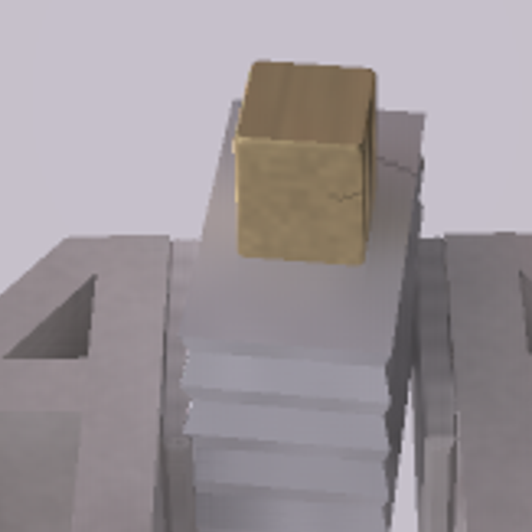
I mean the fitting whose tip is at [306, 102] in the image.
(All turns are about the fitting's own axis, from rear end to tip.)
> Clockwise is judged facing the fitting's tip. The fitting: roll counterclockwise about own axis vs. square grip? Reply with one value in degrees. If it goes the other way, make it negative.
-7
